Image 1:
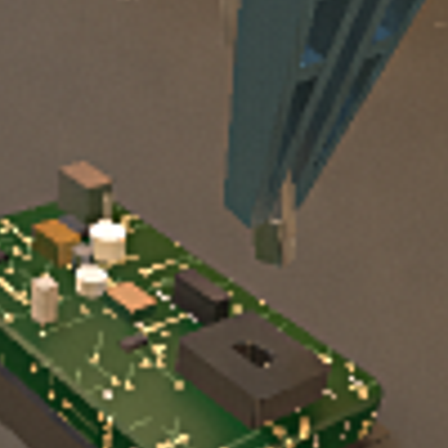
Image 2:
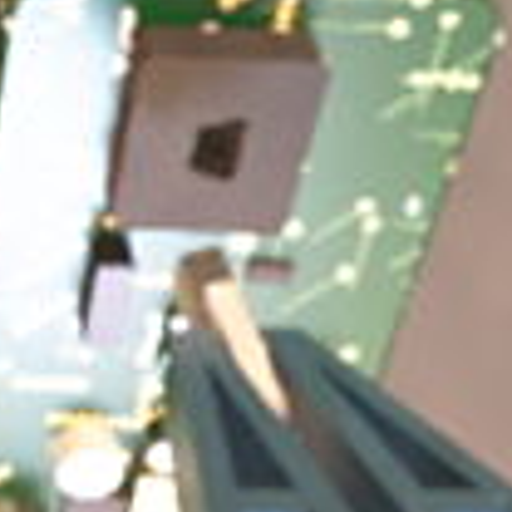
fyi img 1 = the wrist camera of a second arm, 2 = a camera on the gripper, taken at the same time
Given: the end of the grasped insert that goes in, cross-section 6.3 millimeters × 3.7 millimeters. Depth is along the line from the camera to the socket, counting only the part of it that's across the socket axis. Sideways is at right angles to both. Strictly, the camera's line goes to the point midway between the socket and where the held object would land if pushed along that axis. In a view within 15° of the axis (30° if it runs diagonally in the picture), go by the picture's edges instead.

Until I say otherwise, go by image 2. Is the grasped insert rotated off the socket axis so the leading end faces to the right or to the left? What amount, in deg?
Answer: 3 degrees left

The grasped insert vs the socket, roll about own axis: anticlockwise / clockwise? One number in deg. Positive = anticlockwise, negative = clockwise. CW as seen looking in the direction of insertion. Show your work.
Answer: Across its leading end, its midline runs from (173, 268) to (213, 265)
Matched to the socket, that would run from (173, 268) to (213, 266)
So it's rolled about 0°
Final answer: 0

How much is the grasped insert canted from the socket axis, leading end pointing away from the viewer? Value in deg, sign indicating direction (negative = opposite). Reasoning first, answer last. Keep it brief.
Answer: Leading end at (193, 267)
10 mm back along its center line: (229, 357)
If it were straight, that would be at (215, 339)
The difference has a component of 23.7 px away from the viewer
At about 8.78 px/mm, that's 23.7 / 8.78 = 2.7 mm
Its tail end leans asin(2.7 / 10) = 16° that way, so its leading end points toward the viewer
Final answer: -16

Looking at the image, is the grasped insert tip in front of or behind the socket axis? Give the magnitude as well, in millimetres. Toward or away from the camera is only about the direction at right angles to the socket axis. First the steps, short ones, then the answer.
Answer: Image 2: leading end at (193, 267), socket at (216, 149)
Image 1: leading end at (276, 259), socket at (254, 352)
Let g be the gap along the axis, d the offset away from image 2's camera, and s the offset to the right in image 2
s ≈ -5.3 mm
In image 2 it looks 9.3 mm out along the axis: 0.59 g + 0.81 d + 0.02 s = 9.3
In image 1 it looks 15.1 mm out along the axis: 0.83 g + 0.13 d - 0.54 s = 15.1
Solving: g = 14.6 mm, d = 1.0 mm
Final answer: 1.0 mm behind

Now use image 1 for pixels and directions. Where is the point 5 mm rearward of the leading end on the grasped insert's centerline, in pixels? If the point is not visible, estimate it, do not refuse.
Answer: (273, 230)

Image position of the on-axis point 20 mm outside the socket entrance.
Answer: (278, 245)

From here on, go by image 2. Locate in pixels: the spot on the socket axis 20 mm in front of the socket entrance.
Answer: (263, 278)

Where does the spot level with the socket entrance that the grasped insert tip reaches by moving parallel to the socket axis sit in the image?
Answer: (165, 175)

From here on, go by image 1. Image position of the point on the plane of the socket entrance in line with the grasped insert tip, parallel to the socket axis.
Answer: (259, 335)

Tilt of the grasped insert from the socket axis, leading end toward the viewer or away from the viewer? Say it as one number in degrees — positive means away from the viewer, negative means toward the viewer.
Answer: -1

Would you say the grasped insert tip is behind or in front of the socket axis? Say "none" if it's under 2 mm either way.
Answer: behind

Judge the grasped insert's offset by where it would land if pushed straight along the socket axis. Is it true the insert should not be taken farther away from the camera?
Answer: Yes
